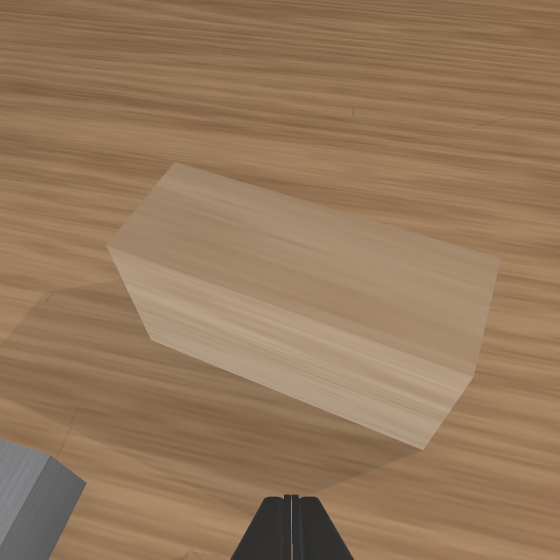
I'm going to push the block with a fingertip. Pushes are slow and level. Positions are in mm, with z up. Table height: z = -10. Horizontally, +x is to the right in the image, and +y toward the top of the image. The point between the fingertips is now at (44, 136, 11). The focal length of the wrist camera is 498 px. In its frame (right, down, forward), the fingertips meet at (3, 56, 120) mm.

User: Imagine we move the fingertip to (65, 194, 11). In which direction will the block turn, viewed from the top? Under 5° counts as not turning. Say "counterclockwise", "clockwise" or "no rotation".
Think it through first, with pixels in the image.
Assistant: The push goes from (291, 514) to (358, 310).
In the image, it goes mostly up.
The center of mass is at (298, 305). Projected to the push's height, it's at (298, 313).
The push's line passes right of the center of mass.
Pushing up, right of the center of mass, turns it counterclockwise.
Answer: counterclockwise
